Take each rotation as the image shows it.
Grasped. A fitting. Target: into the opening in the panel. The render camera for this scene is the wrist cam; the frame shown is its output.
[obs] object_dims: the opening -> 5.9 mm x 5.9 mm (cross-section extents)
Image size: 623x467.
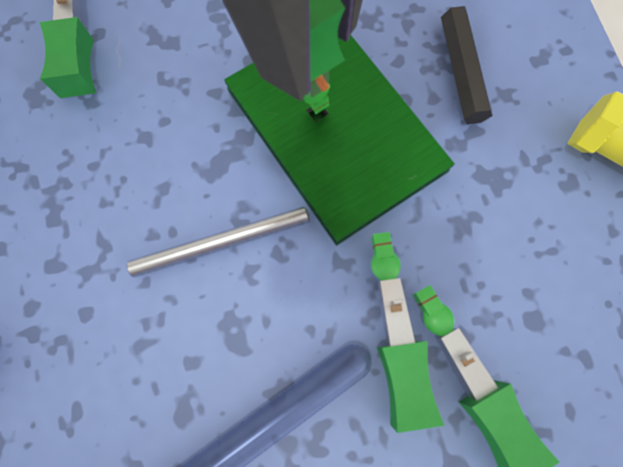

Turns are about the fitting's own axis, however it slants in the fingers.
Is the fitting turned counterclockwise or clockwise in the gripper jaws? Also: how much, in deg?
25 degrees clockwise
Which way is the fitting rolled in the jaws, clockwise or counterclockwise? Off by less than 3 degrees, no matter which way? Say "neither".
clockwise
